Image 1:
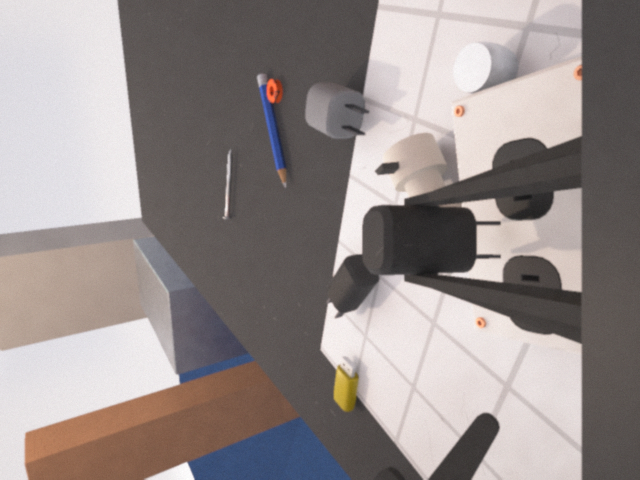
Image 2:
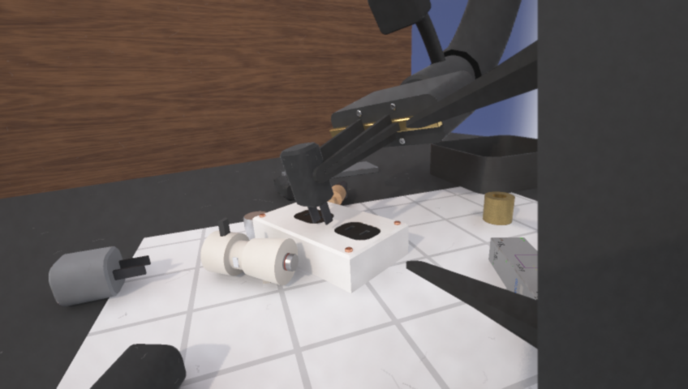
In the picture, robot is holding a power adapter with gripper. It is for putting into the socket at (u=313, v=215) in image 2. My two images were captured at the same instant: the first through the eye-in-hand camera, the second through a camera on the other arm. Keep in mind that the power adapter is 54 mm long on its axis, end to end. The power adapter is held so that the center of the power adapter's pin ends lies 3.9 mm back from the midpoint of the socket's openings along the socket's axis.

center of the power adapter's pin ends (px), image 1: (495, 239)
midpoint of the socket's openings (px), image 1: (521, 180)
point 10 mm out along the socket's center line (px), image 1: (503, 182)
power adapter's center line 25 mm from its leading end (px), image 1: (441, 239)
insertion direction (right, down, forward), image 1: [0.85, -0.15, 0.50]
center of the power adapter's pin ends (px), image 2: (323, 222)
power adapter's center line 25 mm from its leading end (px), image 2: (311, 188)
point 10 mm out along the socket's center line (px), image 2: (312, 203)
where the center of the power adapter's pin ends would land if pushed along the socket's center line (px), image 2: (323, 227)
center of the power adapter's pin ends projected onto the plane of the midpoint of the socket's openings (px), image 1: (502, 238)

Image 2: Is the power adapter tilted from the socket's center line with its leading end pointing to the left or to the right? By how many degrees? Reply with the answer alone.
13° right

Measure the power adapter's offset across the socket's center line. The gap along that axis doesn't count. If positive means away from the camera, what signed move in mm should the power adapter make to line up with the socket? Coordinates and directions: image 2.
+23.2 mm

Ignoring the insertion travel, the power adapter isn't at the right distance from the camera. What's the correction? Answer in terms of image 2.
Move it farther from the camera.

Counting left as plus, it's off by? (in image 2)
-6.2 mm

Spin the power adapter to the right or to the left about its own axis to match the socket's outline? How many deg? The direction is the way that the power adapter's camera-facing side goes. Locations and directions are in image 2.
1° left
